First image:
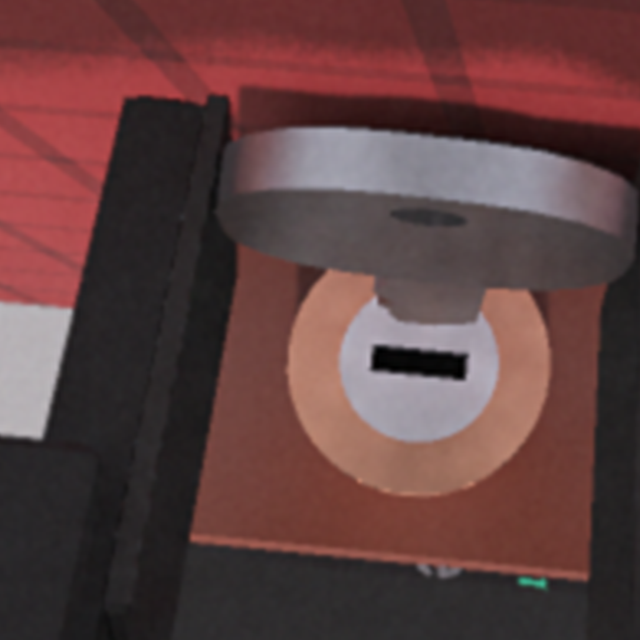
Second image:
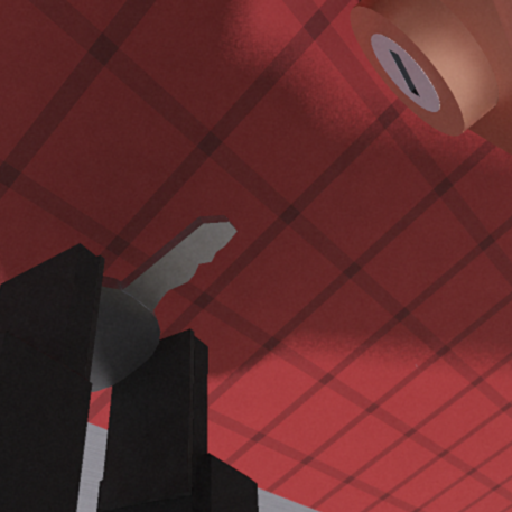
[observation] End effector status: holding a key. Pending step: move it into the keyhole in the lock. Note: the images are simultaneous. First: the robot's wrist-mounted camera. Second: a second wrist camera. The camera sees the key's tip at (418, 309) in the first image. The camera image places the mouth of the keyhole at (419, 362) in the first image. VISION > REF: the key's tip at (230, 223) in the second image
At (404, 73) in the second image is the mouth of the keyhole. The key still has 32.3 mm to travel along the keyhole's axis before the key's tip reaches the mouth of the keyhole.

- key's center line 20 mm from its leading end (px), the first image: (424, 255)
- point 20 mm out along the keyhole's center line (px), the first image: (415, 336)
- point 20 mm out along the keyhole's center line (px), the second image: (295, 171)
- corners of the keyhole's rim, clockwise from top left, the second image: (388, 48), (398, 53), (420, 97), (410, 91)
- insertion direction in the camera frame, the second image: [0.72, -0.63, -0.27]
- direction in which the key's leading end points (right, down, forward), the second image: [0.75, -0.60, -0.28]
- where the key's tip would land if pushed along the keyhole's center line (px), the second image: (401, 70)
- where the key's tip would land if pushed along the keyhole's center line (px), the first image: (424, 356)

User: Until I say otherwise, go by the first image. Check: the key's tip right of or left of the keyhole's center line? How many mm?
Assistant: 0.4 mm right
